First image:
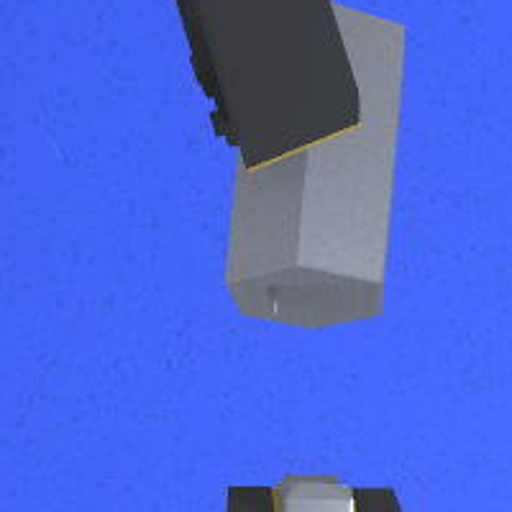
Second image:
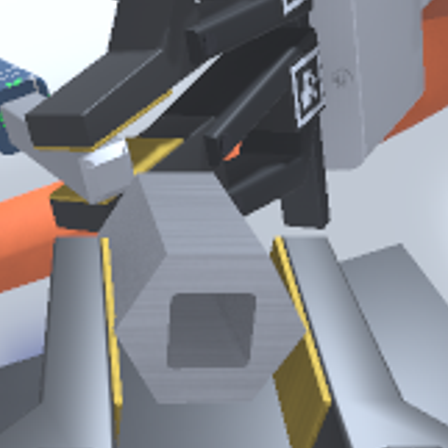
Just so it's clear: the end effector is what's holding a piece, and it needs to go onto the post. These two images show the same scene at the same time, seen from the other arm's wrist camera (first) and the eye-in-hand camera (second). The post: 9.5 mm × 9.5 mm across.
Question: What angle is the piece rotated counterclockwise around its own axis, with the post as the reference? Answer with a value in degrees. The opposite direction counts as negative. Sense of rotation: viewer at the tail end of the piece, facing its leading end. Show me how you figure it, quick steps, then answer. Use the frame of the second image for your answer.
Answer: Across its leading end, its midline runs from x=101, y=234 to x=239, y=233
Matched to the post, that would run from x=103, y=251 to x=238, y=216
So it's rolled about 16° clockwise
So: -16
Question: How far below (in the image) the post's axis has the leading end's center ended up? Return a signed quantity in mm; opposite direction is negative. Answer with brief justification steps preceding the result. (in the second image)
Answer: Leading end at x=170, y=234, post at x=112, y=175
Gap along the axis ≈ 23.7 mm
Pushed straight on, it lands at x=108, y=190
Its miss has a component of 14.6 px down in the image
Scale that way ≈ 5.4 px/mm
Offset = 14.6 / 5.4 = 2.7 mm
So: 2.7
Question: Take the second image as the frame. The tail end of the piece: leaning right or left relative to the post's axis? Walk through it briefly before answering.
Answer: Leading end at x=170, y=234
30 mm back along its center line: x=206, y=321
If it were straight, that would be at x=286, y=314
The difference has a component of 73.3 px left
At about 7.24 px/mm, that's 73.3 / 7.24 = 10.1 mm
Its tail end leans asin(10.1 / 30) = 20° that way, so its leading end points right
So: left
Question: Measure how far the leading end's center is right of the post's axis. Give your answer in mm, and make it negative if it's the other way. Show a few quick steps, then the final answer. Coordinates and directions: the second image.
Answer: Leading end at x=170, y=234, post at x=112, y=175
Gap along the axis ≈ 23.7 mm
Pushed straight on, it lands at x=108, y=190
Its miss has a component of 4.1 px left
Scale that way ≈ 5.19 px/mm
Offset = 4.1 / 5.19 = 0.8 mm
So: -0.8
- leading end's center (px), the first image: x=305, y=300
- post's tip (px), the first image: x=314, y=478
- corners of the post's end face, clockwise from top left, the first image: x=282, y=473, x=336, y=473, x=348, y=484, x=290, y=484
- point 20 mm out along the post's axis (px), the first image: x=323, y=330
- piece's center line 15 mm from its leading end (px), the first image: x=315, y=190
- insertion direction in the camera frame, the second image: [-0.36, -0.38, 0.85]
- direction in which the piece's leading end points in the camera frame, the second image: [-0.02, -0.41, 0.91]
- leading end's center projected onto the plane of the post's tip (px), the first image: x=295, y=476
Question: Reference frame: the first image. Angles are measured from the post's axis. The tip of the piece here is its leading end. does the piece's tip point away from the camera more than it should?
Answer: no
